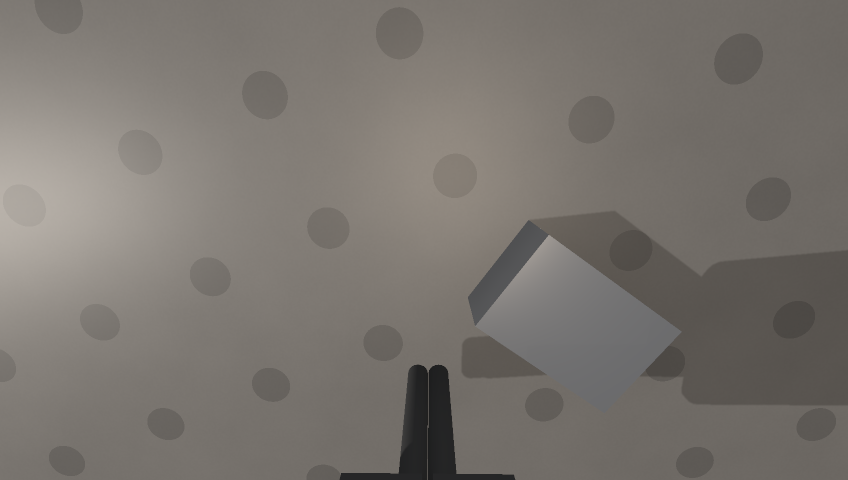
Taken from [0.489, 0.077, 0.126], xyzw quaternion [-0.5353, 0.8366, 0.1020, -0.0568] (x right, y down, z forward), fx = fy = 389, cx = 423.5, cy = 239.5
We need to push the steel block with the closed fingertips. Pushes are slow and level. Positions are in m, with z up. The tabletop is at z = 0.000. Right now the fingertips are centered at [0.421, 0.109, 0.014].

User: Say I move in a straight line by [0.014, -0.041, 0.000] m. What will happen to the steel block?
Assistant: It slides, and turns clockwise by about 35° (seen from above).
